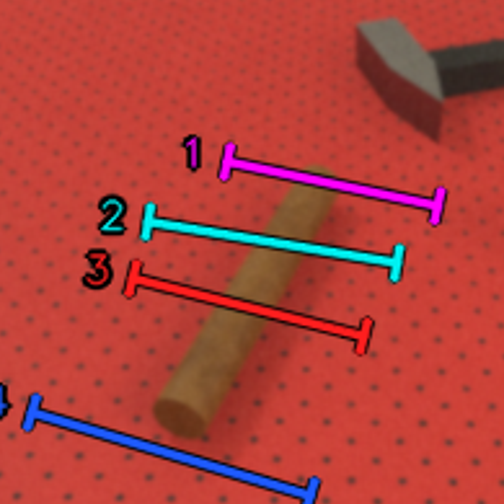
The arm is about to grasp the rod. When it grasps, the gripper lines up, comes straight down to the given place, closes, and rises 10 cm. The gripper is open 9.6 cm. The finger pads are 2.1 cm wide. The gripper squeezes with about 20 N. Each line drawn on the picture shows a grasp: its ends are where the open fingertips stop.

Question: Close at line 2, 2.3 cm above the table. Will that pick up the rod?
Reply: No.
